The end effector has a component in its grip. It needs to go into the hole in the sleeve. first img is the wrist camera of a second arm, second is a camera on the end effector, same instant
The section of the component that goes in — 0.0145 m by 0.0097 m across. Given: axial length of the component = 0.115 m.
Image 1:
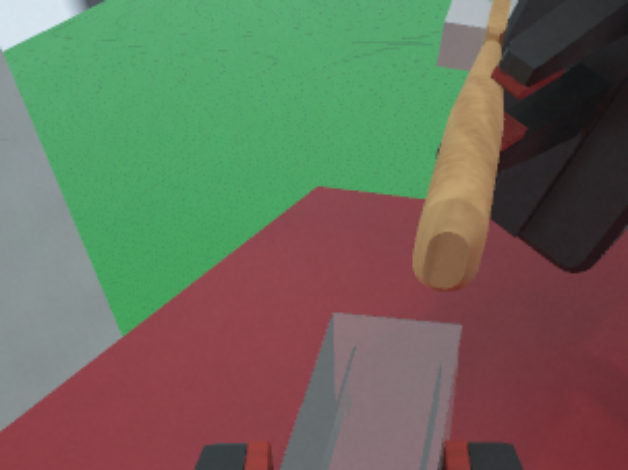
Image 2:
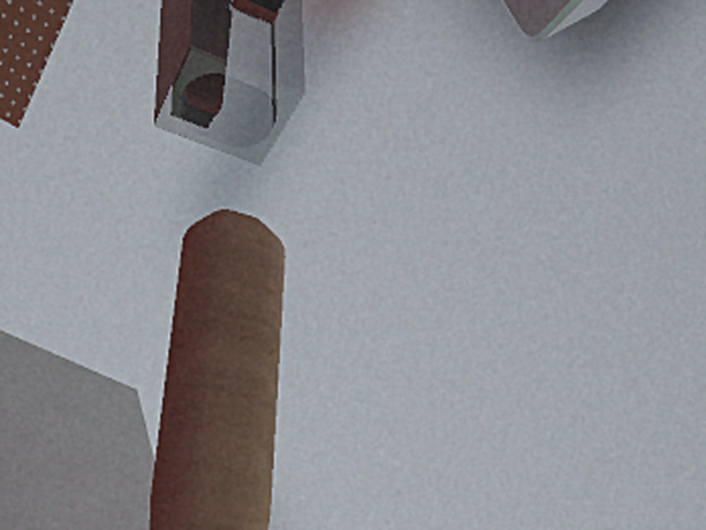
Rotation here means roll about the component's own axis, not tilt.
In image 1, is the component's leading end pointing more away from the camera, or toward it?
Toward
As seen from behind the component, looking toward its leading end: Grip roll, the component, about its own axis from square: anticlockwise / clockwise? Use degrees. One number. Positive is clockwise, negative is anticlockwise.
17
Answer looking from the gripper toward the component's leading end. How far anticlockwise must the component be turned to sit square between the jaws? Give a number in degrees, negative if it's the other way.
17
